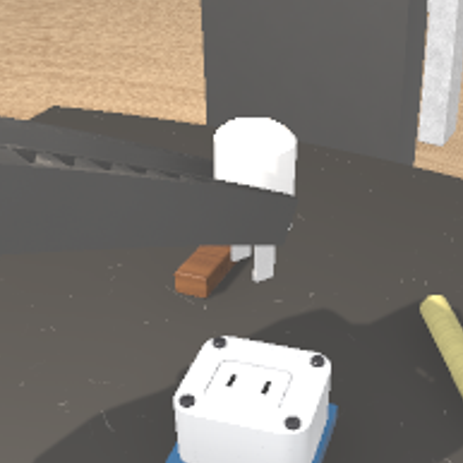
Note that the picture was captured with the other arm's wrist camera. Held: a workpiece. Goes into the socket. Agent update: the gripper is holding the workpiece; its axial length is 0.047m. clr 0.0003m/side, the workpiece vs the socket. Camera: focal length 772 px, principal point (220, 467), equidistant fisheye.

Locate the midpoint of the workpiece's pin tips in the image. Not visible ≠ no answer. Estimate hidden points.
(252, 268)
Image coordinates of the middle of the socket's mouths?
(248, 384)
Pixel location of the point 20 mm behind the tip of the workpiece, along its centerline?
(253, 213)
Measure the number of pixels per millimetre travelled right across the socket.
2.9
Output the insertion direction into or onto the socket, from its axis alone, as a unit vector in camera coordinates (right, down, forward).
[0.04, 0.68, 0.73]
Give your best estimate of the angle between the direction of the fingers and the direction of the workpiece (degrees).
66.5
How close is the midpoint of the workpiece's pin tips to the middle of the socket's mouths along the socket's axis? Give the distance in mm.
47.8 mm
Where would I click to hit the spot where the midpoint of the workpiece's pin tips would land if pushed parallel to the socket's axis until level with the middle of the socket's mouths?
(253, 385)
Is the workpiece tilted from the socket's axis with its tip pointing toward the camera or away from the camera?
Away
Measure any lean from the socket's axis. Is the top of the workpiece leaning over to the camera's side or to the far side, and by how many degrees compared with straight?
To the camera's side, 3.9 degrees.
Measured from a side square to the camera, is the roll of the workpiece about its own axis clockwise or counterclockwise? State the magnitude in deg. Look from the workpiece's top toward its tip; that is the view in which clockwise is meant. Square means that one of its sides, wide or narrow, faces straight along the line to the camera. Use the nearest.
33.8 degrees counterclockwise
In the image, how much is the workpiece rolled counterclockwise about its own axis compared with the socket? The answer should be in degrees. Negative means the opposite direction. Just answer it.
-39.8
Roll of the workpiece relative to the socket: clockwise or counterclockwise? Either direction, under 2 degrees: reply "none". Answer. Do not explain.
Clockwise
